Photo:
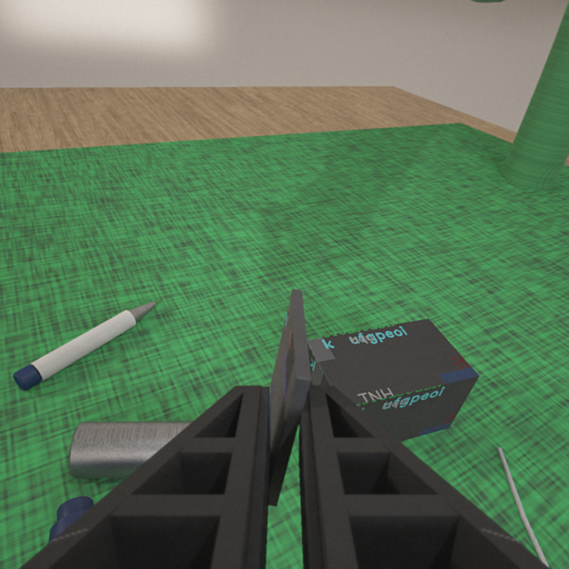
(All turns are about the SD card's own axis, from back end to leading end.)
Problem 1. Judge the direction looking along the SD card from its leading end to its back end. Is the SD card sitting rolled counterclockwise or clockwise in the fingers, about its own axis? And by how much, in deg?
Counterclockwise, 12°
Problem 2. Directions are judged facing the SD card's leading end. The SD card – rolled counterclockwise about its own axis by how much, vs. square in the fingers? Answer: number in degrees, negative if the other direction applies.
12
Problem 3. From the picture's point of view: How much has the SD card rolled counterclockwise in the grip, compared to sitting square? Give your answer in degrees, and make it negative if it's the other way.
-12
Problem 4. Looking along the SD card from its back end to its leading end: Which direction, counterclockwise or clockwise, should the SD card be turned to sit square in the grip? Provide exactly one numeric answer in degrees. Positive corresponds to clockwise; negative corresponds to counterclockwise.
-12
